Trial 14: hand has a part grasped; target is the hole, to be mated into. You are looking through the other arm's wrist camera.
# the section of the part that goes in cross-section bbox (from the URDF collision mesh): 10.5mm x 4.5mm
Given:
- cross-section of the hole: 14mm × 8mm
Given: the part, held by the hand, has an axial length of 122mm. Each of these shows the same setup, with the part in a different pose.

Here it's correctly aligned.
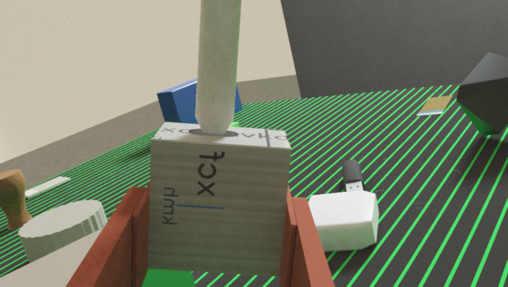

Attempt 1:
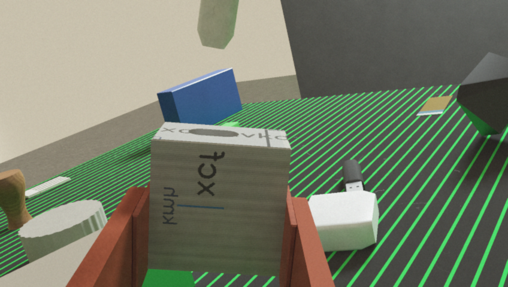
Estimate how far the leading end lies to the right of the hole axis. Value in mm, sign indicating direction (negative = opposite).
-1.4

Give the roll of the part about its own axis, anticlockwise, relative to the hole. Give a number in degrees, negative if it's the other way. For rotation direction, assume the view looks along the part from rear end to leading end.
-17
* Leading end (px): (213, 47)
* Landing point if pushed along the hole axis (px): (208, 128)
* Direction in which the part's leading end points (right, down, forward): [-0.16, 0.96, 0.25]

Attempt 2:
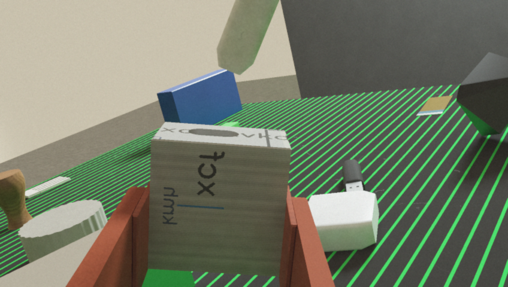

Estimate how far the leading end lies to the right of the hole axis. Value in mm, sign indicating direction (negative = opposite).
3.2

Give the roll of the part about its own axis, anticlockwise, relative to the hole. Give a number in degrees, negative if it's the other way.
0
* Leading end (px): (229, 70)
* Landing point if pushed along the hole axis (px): (225, 134)
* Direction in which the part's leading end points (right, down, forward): [-0.38, 0.90, 0.22]

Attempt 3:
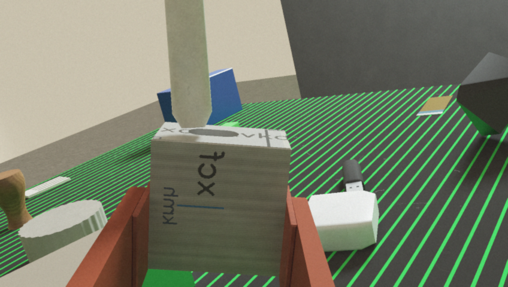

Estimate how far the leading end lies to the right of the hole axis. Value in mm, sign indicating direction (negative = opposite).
-5.5

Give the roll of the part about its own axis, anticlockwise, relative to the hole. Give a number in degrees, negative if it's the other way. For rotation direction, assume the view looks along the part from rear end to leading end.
3
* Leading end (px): (193, 127)
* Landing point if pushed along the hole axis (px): (192, 134)
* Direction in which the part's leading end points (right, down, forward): [0.07, 1.00, -0.01]

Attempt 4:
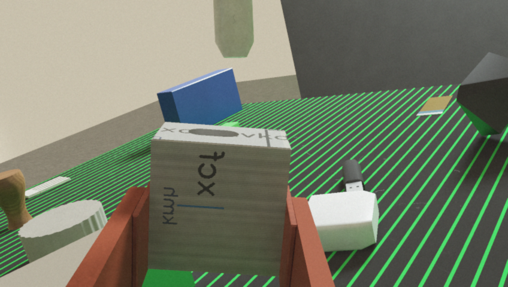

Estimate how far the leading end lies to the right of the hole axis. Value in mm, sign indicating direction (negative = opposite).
4.5

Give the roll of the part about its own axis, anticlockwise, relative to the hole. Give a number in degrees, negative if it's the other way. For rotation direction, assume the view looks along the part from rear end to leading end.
14
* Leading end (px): (235, 57)
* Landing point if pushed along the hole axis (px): (230, 134)
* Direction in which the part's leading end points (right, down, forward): [0.04, 1.00, 0.06]
